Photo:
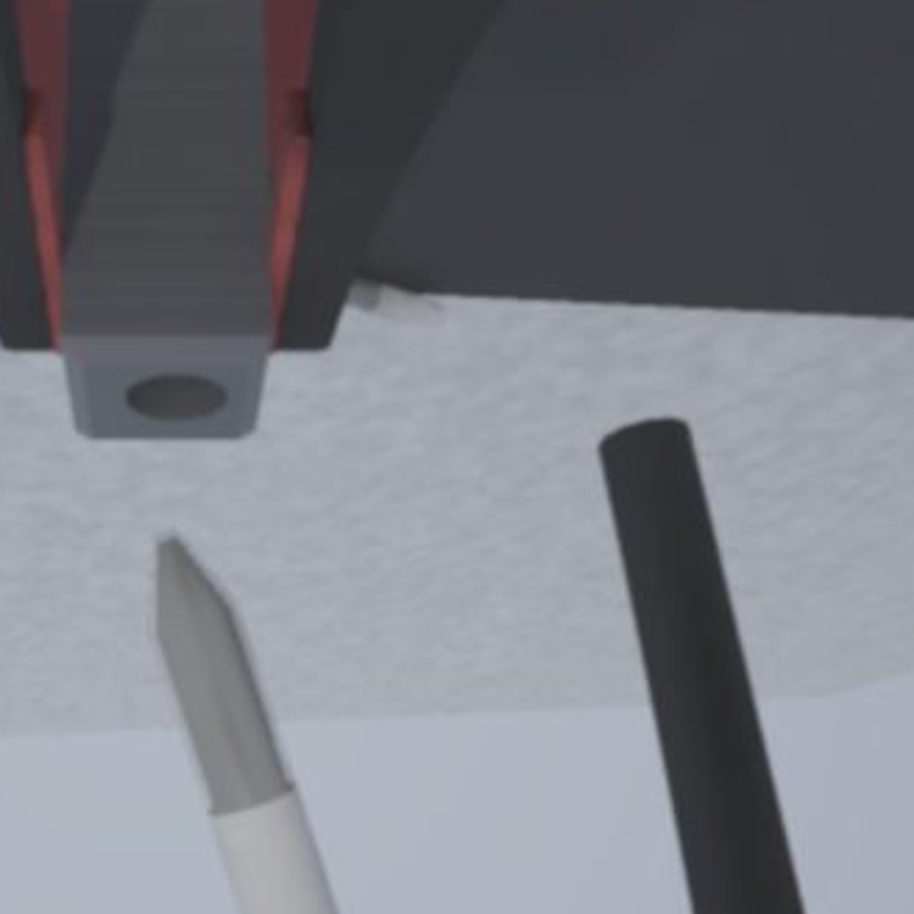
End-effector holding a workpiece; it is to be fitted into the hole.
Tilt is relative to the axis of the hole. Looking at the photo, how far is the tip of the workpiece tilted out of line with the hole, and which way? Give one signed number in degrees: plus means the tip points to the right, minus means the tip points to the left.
-18°
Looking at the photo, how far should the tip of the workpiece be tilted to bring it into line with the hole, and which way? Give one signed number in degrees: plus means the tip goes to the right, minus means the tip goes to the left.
18°
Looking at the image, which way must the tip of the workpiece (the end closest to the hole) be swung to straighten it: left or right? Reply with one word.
right
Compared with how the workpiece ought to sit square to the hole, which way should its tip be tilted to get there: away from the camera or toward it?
Away from the camera
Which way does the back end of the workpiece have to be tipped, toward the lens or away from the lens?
Toward the lens
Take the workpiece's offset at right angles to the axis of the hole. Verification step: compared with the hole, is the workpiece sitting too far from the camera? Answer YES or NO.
YES
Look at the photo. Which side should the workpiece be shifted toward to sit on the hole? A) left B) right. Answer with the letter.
B
